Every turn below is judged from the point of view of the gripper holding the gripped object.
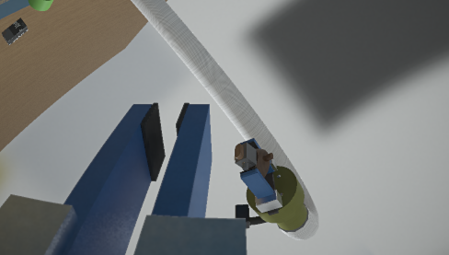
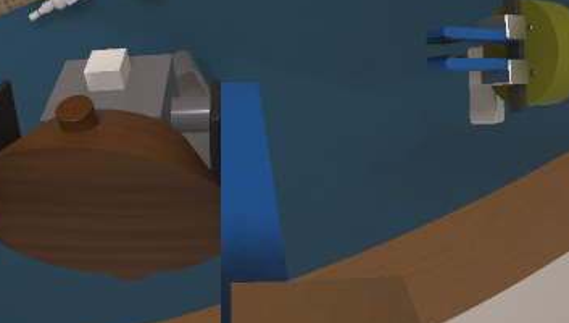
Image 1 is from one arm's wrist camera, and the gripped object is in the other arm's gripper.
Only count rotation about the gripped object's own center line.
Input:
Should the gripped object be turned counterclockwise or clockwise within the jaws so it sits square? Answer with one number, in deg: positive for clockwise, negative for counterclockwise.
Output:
5.1
